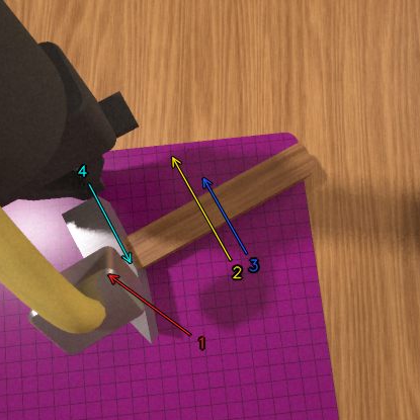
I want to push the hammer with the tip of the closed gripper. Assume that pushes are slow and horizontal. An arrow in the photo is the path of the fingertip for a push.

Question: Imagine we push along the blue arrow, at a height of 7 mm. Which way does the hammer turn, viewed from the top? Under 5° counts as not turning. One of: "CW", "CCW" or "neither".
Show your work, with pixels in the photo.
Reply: The push goes from (246, 253) to (203, 178).
In the photo, it goes mostly up.
The center of mass is at (123, 254).
The push's line passes right of the center of mass.
Pushing up, right of the center of mass, turns it counterclockwise.
Answer: CCW
